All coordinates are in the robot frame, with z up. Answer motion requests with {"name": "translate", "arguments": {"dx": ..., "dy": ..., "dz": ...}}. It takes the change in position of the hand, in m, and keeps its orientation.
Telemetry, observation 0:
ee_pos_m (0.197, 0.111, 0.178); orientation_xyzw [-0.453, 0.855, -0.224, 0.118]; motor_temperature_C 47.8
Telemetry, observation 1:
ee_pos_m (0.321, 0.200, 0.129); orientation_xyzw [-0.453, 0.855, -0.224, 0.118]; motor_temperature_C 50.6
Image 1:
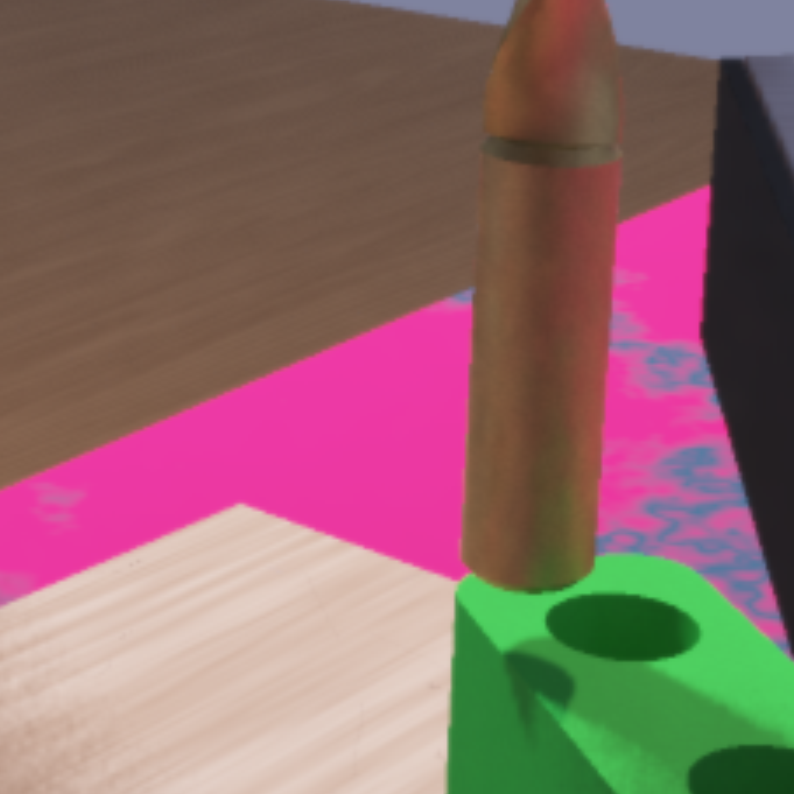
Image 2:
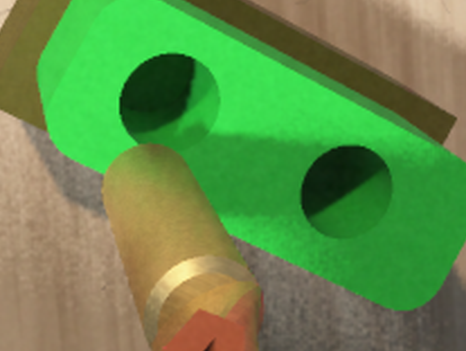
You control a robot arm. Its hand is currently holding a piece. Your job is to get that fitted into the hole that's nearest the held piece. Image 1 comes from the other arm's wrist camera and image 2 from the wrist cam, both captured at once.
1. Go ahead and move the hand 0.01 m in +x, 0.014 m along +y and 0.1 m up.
{"name": "translate", "arguments": {"dx": 0.010, "dy": 0.014, "dz": 0.100}}
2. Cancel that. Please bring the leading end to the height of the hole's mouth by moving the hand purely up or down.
{"name": "translate", "arguments": {"dx": 0.000, "dy": 0.000, "dz": -0.007}}
